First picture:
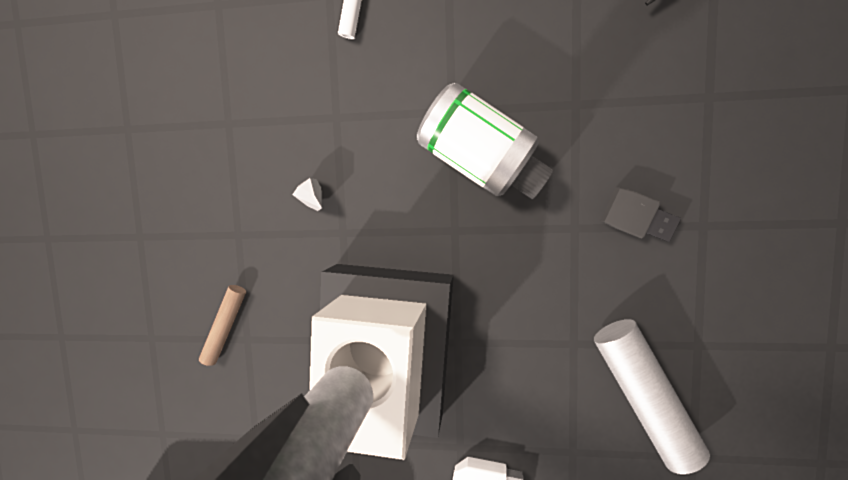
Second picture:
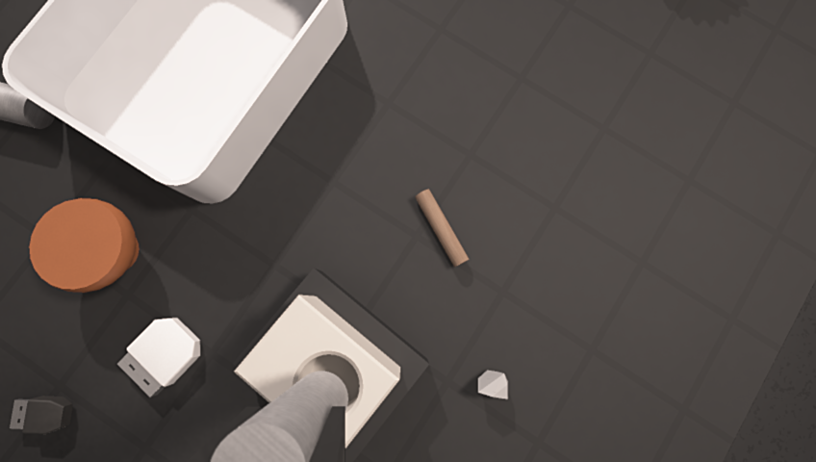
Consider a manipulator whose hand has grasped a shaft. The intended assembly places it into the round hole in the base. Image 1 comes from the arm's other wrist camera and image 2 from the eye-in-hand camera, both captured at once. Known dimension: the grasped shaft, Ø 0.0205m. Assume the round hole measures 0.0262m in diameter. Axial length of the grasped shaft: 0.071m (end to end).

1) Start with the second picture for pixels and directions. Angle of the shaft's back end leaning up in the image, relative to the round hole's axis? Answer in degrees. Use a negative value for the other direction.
0
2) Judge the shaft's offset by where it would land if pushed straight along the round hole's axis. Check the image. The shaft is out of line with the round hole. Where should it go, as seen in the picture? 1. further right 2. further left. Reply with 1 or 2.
2
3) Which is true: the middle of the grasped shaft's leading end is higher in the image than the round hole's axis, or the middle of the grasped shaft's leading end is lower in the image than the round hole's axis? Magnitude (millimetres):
lower, 1 mm
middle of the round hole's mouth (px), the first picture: (360, 374)
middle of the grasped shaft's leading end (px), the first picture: (345, 394)
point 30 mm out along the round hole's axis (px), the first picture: (334, 411)
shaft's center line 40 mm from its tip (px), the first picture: (299, 459)
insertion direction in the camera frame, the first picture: [0.13, -0.13, 0.98]
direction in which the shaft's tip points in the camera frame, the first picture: [0.13, -0.13, 0.98]
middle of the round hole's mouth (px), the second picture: (327, 387)
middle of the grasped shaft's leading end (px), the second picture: (320, 399)
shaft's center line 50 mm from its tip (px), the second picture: (284, 442)
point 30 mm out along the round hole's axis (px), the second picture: (312, 403)
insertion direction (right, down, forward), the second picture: [-0.01, 0.15, 0.99]
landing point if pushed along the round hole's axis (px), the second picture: (329, 389)
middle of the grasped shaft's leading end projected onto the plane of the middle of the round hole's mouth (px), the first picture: (360, 371)
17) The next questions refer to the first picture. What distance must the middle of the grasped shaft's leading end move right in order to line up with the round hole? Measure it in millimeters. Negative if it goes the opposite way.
0
